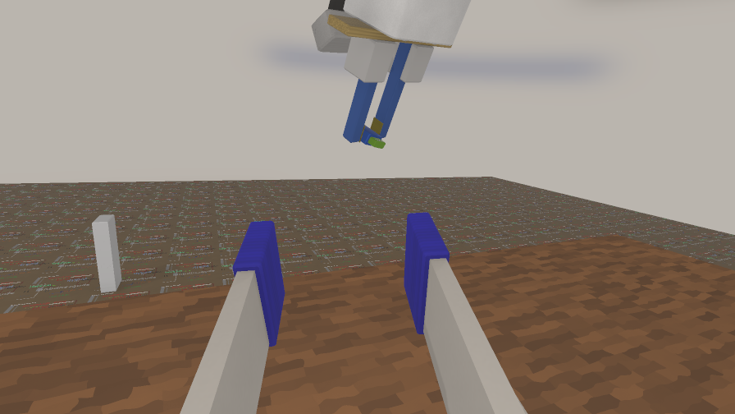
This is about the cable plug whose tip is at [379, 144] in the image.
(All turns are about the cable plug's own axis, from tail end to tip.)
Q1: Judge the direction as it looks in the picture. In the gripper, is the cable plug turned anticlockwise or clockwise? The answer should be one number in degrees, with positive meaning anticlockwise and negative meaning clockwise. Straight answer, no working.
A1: -17
